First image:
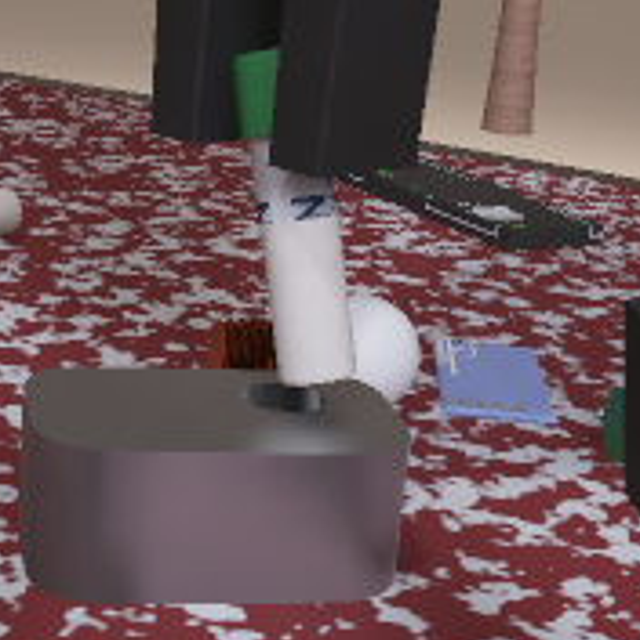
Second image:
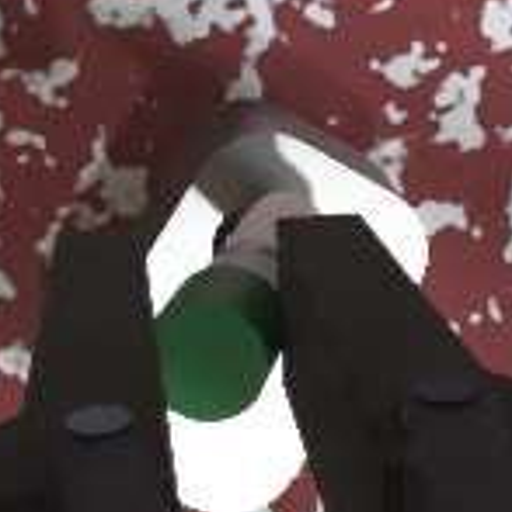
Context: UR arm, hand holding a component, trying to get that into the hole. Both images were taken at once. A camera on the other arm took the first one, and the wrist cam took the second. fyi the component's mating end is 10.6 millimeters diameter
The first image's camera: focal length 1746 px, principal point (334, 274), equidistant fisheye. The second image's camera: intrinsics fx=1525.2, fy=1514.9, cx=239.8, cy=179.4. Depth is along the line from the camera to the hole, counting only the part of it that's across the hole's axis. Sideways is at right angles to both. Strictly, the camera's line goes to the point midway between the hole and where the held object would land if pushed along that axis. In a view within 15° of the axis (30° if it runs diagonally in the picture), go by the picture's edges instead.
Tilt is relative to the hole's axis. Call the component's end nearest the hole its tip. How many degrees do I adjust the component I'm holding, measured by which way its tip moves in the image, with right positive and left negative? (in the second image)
-17°
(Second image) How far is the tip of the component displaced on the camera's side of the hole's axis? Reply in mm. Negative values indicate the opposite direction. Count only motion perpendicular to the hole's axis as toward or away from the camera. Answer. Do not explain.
1.6
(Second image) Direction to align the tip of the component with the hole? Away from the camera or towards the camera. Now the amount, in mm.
1.6 mm away
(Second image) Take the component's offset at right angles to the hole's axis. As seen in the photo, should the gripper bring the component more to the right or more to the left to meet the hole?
It should bring it more to the left.
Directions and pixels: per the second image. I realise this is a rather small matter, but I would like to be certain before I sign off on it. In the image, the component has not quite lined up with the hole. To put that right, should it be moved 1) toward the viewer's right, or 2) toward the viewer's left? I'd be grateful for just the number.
2
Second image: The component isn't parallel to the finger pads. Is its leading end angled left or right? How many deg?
18° right
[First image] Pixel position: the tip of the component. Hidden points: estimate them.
(319, 379)
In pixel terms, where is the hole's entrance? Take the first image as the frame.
(283, 397)
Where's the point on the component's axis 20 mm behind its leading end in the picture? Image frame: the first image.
(300, 233)
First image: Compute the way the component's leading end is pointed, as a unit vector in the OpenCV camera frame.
[0.13, 0.99, 0.04]
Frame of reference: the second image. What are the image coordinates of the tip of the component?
(287, 230)
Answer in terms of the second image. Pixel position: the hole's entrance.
(257, 246)
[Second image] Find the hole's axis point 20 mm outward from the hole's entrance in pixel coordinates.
(277, 299)
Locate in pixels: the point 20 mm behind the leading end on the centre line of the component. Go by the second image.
(254, 281)
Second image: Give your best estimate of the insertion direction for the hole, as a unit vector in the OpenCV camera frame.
[-0.10, -0.26, 0.96]
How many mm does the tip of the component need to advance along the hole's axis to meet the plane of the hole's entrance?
3.1 mm
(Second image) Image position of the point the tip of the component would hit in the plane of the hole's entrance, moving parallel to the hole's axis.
(284, 223)
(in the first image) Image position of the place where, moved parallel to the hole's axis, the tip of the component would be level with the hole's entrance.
(316, 401)
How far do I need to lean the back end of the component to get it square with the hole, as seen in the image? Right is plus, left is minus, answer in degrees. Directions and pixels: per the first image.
13°
